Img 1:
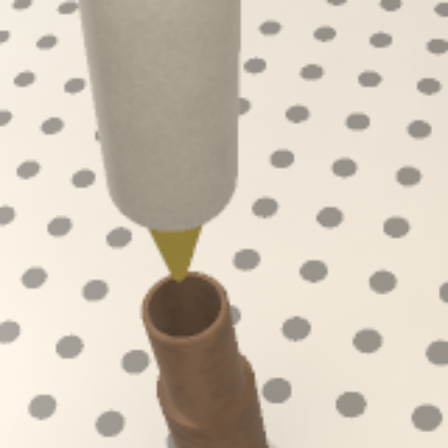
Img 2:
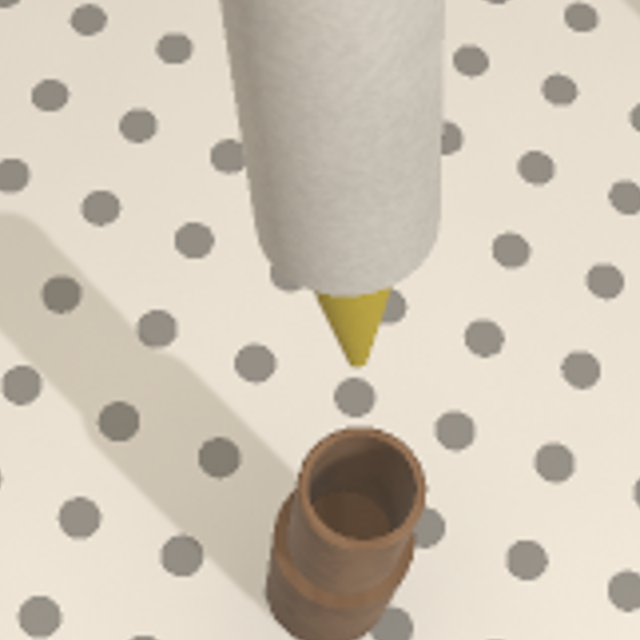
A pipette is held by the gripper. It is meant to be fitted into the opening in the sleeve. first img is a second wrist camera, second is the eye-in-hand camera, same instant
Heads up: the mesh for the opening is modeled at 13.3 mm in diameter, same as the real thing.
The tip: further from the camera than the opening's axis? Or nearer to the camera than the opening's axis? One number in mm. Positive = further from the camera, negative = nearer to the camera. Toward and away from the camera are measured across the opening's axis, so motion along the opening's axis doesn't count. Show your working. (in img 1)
Img 1: tip at [178, 274], opening at [184, 305]
Img 2: tip at [357, 358], opening at [362, 487]
Let g be the gap along the axis, d the offset away from img 1's camera, and s the offset to the right in img 1
s ≈ 0.4 mm
In img 1 it looks 5.0 mm out along the axis: 0.58 g + 0.81 d = 5.0
In img 2 it looks 13.3 mm out along the axis: 0.27 g - 0.83 d - 0.49 s = 13.3
Solving: g = 21.5 mm, d = -9.3 mm
Final answer: -9.3
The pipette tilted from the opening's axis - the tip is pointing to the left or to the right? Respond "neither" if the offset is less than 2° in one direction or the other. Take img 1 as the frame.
left
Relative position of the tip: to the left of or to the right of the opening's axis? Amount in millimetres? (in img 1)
right, 0.4 mm
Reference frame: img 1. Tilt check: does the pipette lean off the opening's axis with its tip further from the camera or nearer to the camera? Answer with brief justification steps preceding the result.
If it were straight, the pipette would be seen about 37° from end-on
It's seen about 28° from end-on
Its back end leans 37 - 28 = 9° nearer to the camera, so its tip points further from the camera
Final answer: further
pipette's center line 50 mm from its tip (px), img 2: [337, 67]
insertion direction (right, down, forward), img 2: [-0.11, 0.49, 0.86]
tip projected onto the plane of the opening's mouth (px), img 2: [342, 417]
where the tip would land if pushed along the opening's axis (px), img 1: [198, 347]
